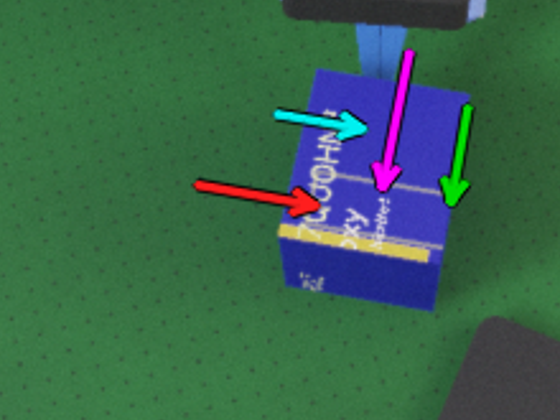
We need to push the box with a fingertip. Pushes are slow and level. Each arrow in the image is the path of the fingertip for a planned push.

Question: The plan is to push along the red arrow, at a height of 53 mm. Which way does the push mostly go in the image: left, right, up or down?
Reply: right

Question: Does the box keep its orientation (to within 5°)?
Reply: No
